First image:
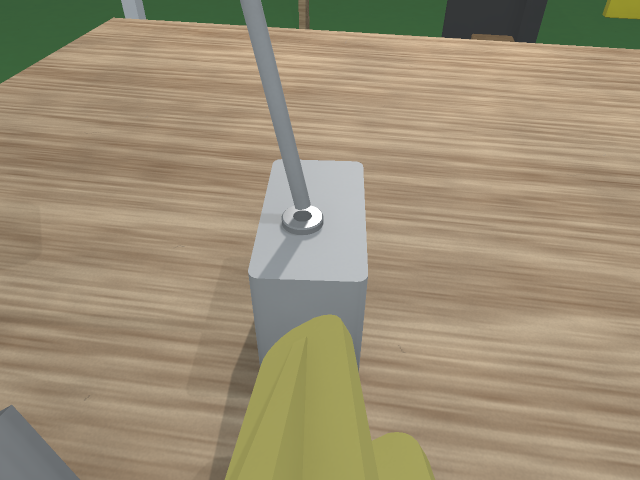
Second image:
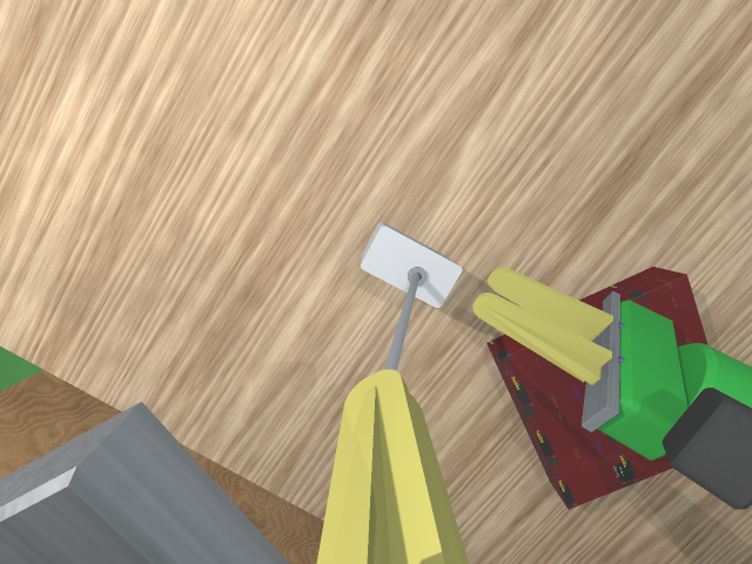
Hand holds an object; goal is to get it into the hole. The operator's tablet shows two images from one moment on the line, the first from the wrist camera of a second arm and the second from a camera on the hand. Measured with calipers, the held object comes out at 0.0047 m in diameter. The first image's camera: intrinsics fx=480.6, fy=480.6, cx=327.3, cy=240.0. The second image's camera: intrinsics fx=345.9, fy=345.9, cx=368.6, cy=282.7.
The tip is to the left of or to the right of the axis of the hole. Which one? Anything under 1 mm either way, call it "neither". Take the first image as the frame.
neither
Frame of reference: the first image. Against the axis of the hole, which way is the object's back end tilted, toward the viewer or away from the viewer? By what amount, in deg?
9° away
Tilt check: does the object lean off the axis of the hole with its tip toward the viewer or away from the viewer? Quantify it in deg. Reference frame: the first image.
9° toward
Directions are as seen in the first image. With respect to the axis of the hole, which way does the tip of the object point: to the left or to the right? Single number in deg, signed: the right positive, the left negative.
12
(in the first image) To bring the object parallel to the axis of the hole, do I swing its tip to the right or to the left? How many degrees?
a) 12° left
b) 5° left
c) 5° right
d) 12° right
a
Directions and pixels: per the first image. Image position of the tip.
[302, 205]
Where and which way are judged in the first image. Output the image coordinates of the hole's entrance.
[302, 215]
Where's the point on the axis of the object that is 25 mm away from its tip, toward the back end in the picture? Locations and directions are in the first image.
[281, 123]
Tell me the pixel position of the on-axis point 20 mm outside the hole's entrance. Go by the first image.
[301, 155]
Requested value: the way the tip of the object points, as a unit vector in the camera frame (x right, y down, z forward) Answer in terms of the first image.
[0.20, 0.83, 0.51]
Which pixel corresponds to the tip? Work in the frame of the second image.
[416, 276]
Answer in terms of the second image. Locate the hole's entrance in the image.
[417, 276]
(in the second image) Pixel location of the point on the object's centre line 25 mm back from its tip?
[412, 291]
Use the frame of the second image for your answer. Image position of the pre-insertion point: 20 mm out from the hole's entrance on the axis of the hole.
[422, 284]
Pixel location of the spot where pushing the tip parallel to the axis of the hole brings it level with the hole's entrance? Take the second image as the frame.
[415, 275]
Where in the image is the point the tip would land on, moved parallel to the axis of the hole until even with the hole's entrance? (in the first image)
[303, 212]
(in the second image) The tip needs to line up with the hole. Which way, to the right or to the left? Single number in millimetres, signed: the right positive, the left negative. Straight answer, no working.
1
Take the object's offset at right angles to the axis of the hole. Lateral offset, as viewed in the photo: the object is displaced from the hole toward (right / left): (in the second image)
Left
